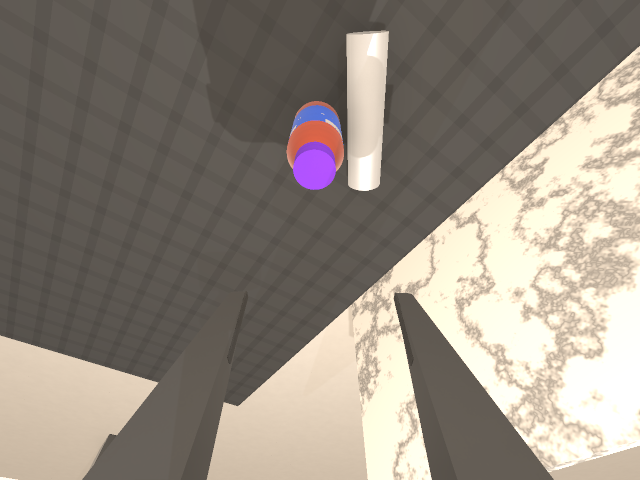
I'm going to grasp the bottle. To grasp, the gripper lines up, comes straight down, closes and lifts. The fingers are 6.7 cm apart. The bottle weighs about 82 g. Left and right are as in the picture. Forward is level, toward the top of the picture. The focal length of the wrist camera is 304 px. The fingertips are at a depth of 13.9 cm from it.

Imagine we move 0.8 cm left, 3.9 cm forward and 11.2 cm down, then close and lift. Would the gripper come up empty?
Yes
